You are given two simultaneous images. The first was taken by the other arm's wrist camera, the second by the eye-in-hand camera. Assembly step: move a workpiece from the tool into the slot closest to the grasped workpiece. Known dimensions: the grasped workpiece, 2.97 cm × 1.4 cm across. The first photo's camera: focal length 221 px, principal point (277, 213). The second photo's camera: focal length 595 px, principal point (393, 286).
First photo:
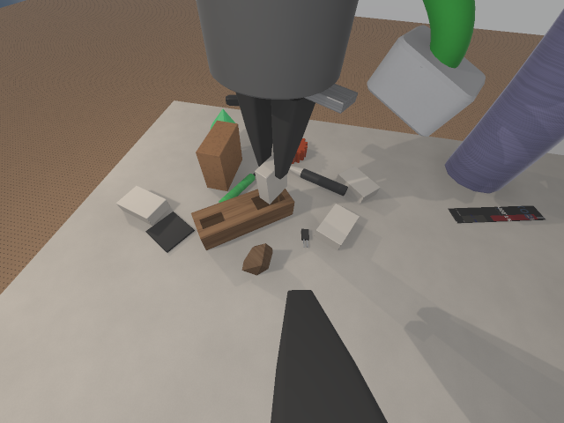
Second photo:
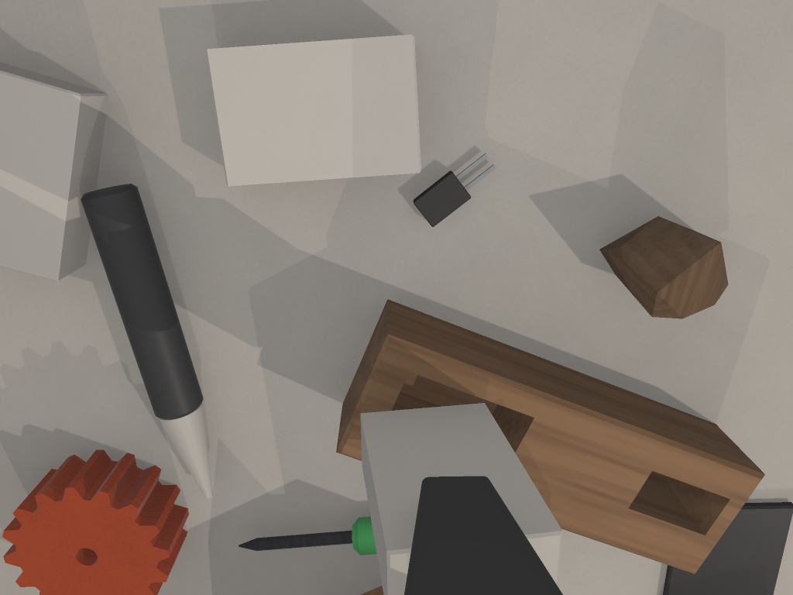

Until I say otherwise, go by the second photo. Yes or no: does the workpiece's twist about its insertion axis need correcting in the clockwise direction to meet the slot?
Yes

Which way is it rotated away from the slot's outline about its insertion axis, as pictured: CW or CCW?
CCW

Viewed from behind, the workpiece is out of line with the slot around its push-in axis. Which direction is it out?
Counterclockwise

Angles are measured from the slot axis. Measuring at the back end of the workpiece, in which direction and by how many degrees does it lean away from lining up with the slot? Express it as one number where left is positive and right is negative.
-8°

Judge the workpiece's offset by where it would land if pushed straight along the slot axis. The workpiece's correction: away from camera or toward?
Away from the camera.

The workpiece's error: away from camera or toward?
Toward the camera.

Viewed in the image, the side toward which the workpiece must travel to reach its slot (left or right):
Right

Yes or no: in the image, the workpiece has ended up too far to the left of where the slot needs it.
Yes

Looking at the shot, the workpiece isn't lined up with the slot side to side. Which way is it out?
Left
